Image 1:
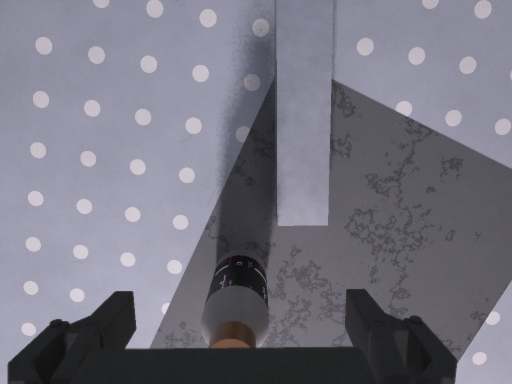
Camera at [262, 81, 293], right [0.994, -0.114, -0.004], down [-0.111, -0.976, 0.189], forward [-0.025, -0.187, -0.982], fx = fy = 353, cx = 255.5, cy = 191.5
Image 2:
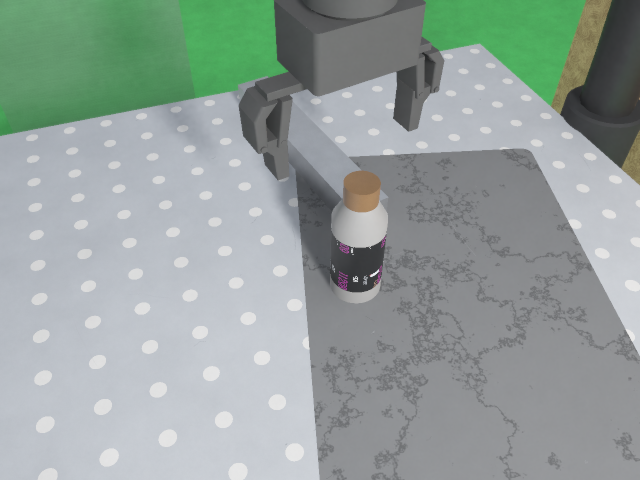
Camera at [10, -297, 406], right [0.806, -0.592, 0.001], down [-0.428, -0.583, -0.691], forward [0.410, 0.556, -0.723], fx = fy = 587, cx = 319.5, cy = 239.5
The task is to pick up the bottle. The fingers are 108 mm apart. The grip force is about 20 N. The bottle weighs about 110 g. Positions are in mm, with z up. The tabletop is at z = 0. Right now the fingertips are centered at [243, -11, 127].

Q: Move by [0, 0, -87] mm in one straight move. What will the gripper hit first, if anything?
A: The bottle

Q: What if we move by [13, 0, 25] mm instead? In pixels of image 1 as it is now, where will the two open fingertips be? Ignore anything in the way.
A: [143, 337] and [387, 334]

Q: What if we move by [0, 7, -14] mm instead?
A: [141, 286] and [338, 284]

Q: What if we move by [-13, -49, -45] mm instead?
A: [151, 344] and [313, 342]

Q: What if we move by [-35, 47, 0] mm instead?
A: [47, 231] and [266, 228]

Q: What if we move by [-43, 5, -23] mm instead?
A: [73, 289] and [260, 287]

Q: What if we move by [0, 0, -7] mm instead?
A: [139, 304] and [342, 302]

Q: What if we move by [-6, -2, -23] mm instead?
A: [138, 293] and [324, 292]

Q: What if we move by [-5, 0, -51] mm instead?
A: [154, 271] and [319, 269]
